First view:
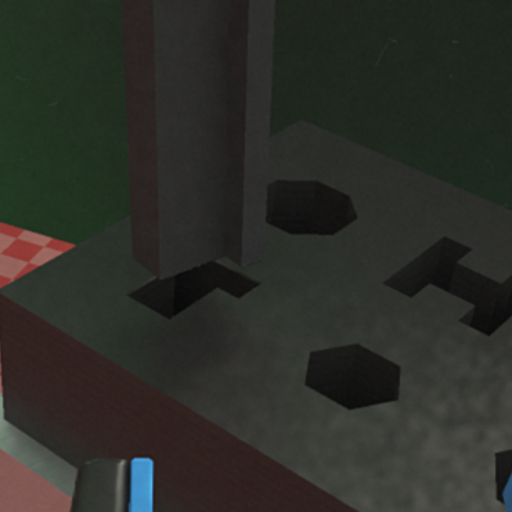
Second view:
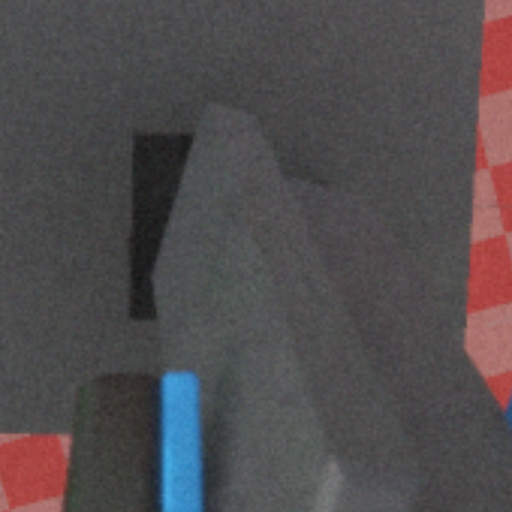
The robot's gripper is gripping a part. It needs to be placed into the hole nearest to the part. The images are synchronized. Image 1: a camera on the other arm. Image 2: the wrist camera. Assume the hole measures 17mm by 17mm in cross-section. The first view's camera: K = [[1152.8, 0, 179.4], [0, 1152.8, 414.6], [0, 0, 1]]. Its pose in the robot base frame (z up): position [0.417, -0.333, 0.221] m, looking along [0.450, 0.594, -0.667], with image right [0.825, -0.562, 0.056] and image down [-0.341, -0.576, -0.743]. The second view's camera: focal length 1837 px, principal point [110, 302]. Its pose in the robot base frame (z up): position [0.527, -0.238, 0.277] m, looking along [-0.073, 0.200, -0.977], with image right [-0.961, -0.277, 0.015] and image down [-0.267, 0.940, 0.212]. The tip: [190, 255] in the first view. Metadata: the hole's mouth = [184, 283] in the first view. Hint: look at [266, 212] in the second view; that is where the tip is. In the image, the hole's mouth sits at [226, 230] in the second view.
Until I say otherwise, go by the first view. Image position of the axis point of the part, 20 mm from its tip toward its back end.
[189, 131]

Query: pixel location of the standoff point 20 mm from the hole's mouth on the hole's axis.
[192, 170]

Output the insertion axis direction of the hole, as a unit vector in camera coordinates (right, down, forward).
[-0.06, 0.74, 0.67]

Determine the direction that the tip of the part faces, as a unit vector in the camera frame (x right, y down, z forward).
[0.01, 0.78, 0.63]

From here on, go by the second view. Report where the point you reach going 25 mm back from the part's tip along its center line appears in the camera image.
[300, 298]

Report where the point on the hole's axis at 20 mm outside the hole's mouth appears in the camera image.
[246, 274]

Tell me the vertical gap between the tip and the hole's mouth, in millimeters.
7.8 mm

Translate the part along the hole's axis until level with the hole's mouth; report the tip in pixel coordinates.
[258, 198]

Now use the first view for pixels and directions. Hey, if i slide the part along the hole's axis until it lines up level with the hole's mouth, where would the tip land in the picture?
[186, 298]

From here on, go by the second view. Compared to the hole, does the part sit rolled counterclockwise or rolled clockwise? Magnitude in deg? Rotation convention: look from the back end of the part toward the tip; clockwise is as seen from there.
Clockwise, 15.1°

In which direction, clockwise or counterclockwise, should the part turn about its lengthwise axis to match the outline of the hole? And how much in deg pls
Counterclockwise, 15.1°

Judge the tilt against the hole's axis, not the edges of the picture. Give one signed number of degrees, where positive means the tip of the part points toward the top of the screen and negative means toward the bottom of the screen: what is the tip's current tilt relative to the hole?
4.8

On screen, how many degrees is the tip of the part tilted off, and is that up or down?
4.8°, up

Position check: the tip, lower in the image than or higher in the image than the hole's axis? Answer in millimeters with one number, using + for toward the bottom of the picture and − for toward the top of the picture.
-2.9

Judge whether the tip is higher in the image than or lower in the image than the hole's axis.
Higher

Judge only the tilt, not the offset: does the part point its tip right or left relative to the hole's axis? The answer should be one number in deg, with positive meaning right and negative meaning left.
-0.2

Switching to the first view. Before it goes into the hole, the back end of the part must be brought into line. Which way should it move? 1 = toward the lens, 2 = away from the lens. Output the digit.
1

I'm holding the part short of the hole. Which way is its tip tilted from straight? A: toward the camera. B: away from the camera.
A

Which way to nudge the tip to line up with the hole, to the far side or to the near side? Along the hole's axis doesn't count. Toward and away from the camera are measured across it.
Far side

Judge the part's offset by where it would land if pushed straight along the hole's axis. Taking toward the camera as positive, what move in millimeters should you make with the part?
-4.0 mm
